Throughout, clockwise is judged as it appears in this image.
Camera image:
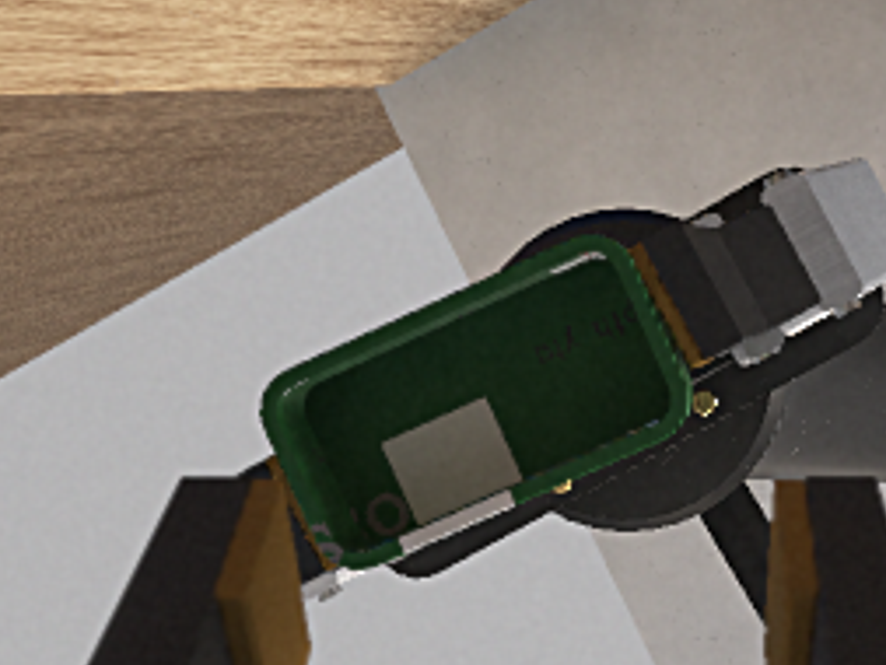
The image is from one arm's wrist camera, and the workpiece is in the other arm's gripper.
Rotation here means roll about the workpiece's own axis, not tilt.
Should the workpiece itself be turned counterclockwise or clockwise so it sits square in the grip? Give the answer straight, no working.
Counterclockwise
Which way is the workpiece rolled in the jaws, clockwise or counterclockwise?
Clockwise
